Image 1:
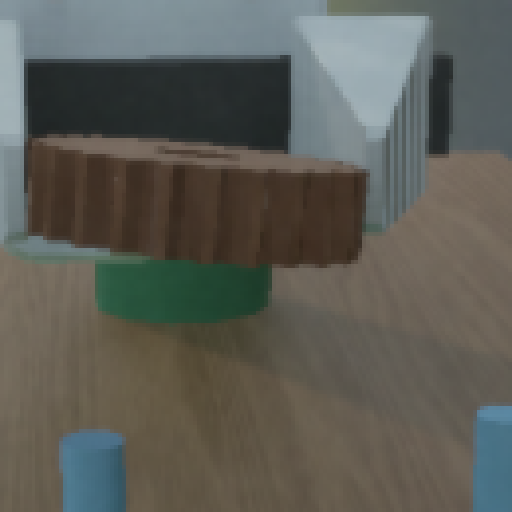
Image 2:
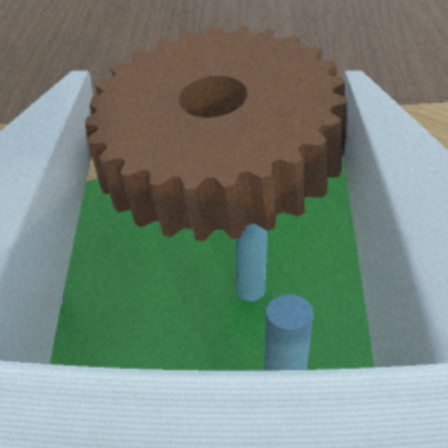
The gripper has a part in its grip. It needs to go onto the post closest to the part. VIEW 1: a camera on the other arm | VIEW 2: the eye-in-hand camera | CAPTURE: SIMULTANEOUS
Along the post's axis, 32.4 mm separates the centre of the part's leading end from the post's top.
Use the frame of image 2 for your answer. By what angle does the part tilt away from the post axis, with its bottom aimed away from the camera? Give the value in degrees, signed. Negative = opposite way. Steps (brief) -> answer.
Bottom at [220, 147]
10 mm back along its center line: [214, 105]
If it were straight, that would be at [220, 102]
The difference has a component of 2.6 px toward the camera
At about 2.99 px/mm, that's 2.6 / 2.99 = 0.9 mm
Its top leans asin(0.9 / 10) = 5° that way, so its bottom points away from the camera
=> 5
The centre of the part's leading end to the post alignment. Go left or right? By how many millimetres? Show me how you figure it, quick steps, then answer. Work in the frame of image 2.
Bottom at [220, 147], post at [289, 311]
Gap along the axis ≈ 32.4 mm
Pushed straight on, it lands at [221, 269]
Its miss has a component of 69.5 px left
Scale that way ≈ 4.81 px/mm
Offset = 69.5 / 4.81 = 14.4 mm
=> 14.4 mm right
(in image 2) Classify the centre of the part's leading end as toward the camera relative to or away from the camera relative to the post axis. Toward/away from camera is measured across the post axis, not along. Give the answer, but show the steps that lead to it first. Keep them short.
Image 2: bottom at [220, 147], post at [289, 311]
Image 1: bottom at [190, 241], post at [92, 440]
Let g be the gap along the axis, d the offset away from image 2's camera, and s the offset to the right in image 2
s ≈ -14.5 mm
In image 2 it looks 29.5 mm out along the axis: 0.66 g + 0.75 d + 0.05 s = 29.5
In image 1 it looks 27.1 mm out along the axis: 0.95 g - 0.31 d + 0.01 s = 27.1
Solving: g = 32.5 mm, d = 11.7 mm
=> away
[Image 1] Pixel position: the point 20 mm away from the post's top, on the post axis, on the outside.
[88, 310]
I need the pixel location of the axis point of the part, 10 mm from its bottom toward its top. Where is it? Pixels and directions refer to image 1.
[196, 168]
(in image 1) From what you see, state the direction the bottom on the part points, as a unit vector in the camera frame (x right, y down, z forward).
[-0.09, 0.97, 0.23]
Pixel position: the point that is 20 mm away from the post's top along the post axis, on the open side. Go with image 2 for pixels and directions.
[295, 240]
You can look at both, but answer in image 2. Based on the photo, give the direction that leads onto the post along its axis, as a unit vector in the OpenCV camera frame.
[0.01, 0.86, 0.50]
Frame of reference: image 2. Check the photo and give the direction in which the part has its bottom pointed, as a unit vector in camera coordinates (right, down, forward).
[0.11, 0.82, 0.57]
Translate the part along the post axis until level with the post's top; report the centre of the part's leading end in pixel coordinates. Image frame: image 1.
[192, 463]
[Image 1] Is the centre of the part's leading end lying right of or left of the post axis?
right
